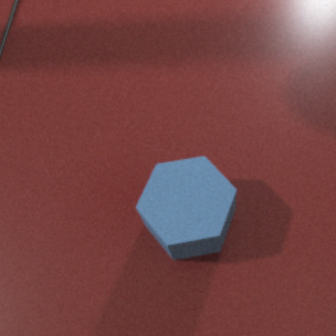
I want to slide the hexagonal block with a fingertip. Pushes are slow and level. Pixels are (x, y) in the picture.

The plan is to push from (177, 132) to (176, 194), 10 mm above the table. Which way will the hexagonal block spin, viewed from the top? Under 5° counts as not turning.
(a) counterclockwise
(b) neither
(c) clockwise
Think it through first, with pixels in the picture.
In the picture, it goes mostly down.
The center of mass is at (189, 208). Projected to the push's height, it's at (190, 213).
The push's line passes left of the center of mass.
Pushing down, left of the center of mass, turns it counterclockwise.
Answer: a
